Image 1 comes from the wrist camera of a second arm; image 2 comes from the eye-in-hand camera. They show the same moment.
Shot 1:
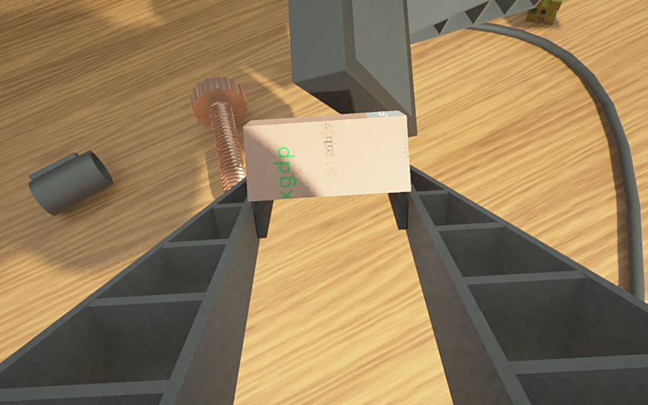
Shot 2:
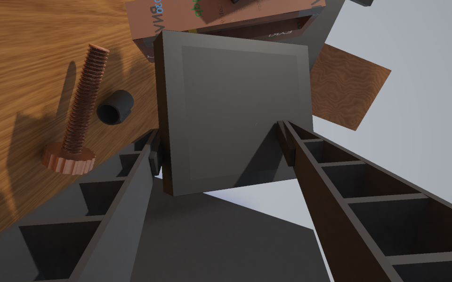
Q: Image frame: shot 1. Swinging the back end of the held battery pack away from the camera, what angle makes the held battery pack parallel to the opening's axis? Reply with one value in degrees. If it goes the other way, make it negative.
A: -7.3
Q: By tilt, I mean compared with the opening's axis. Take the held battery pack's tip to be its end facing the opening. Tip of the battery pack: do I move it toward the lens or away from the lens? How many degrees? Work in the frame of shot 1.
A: Away from the lens, 7.3°
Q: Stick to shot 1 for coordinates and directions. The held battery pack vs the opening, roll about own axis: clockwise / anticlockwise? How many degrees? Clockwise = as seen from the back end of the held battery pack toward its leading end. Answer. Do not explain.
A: 23.8° clockwise
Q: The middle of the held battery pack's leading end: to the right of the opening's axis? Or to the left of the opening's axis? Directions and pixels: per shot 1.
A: right
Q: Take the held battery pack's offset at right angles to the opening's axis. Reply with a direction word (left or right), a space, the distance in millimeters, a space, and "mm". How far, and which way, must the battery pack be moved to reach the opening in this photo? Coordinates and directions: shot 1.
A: left 7.6 mm
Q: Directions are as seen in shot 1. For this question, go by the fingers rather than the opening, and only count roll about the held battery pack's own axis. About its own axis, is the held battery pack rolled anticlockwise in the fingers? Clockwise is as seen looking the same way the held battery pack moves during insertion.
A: no
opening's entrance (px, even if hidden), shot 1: [342, 138]
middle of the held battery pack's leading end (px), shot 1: [368, 115]
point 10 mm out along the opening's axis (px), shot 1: [340, 102]
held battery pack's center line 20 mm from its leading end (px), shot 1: [363, 47]
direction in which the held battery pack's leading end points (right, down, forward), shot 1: [0.05, 0.99, -0.11]
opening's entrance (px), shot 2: [231, 35]
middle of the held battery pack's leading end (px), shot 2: [235, 43]
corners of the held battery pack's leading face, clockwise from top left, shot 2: [162, 29], [307, 45], [288, 53], [153, 41]
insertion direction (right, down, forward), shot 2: [-0.19, -0.98, -0.01]
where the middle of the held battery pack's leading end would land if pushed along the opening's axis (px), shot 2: [233, 29]
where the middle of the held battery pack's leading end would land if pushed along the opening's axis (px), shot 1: [369, 136]
